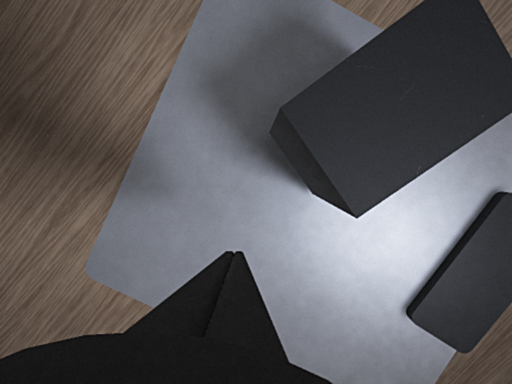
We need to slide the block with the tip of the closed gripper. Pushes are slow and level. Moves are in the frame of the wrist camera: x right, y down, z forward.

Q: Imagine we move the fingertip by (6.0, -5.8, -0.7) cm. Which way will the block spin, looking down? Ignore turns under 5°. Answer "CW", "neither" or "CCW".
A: neither

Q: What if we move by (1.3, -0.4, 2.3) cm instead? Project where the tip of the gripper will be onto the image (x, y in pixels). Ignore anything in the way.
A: (257, 244)

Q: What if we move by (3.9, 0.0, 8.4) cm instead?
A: (286, 233)
